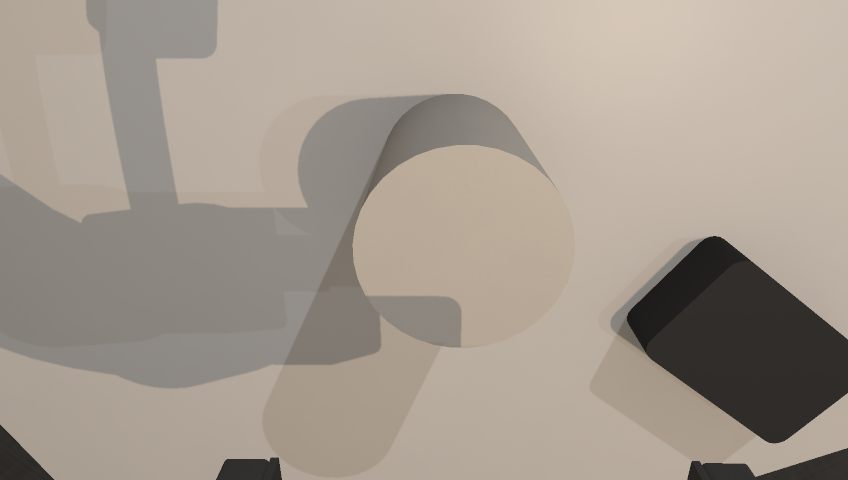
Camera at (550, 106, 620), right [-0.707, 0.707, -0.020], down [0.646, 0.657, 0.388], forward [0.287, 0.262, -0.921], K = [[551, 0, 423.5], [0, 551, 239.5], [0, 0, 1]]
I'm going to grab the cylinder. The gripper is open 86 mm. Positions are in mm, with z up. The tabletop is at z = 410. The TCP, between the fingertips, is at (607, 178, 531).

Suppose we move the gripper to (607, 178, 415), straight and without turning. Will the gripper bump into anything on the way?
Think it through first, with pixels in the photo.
Path of the gripper's tip: (482, 475) to (460, 252)
Height above the table: 121 mm to 5 mm
After 110 mm, the body of the gripper hits the cylinder at (416, 339).
Answer: Yes

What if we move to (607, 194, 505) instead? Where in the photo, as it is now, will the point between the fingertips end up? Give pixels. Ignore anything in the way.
(515, 429)

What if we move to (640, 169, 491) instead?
(367, 409)

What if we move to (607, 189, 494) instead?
(497, 391)

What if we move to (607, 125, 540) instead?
(276, 347)

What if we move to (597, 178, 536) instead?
(521, 470)
